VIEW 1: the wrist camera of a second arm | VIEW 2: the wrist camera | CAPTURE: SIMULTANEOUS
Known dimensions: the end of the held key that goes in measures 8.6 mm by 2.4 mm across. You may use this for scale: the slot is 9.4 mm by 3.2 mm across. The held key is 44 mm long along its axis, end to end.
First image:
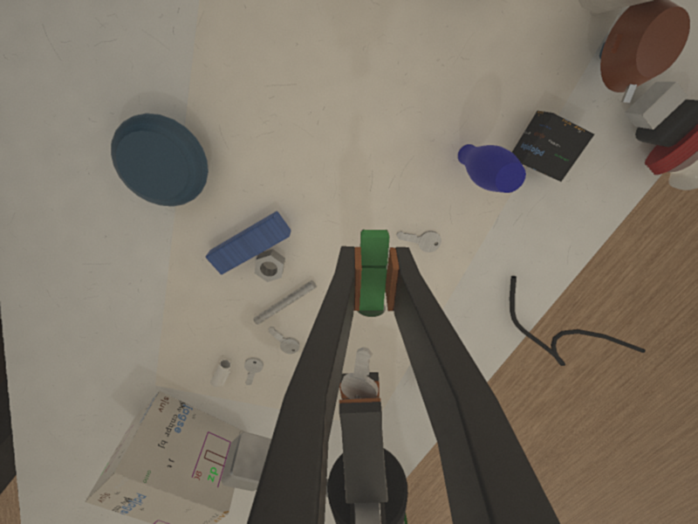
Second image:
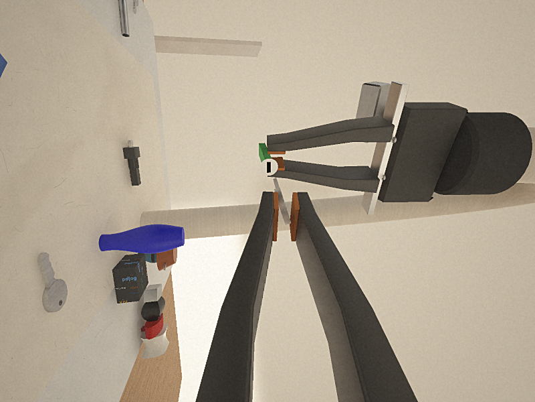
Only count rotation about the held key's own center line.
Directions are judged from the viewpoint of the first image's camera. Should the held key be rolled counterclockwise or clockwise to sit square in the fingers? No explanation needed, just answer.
counterclockwise
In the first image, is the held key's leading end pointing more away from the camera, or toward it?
toward
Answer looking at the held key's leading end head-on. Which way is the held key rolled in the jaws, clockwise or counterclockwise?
clockwise
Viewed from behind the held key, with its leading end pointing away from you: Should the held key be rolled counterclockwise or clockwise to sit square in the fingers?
clockwise
